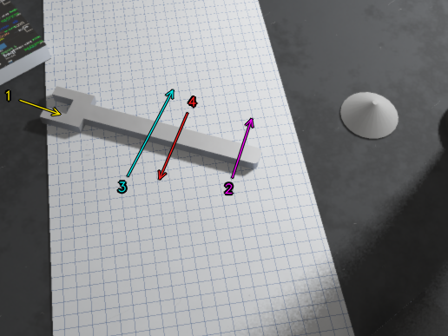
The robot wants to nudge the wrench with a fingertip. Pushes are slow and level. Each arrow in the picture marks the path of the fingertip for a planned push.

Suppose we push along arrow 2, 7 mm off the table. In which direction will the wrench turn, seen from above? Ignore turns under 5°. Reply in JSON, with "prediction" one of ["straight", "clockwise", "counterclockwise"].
{"prediction": "counterclockwise"}
